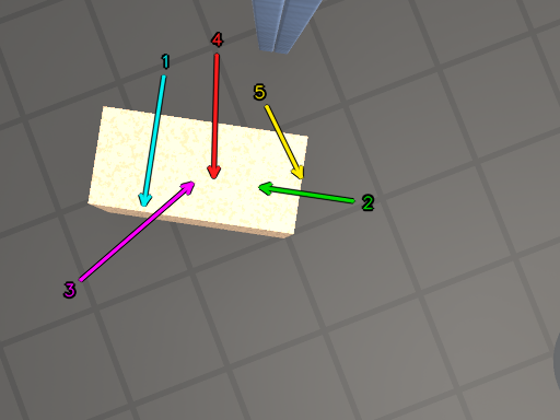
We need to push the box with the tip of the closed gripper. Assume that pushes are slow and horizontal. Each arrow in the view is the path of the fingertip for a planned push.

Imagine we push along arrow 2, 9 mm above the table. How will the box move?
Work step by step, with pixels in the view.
The push goes from (352, 201) to (261, 187).
In the view, it goes mostly left.
The center of mass is at (200, 177).
The push's line passes through the center of mass.
Pushing left, through the center of mass, slides it with almost no turn.
Answer: It slides along with almost no turn.
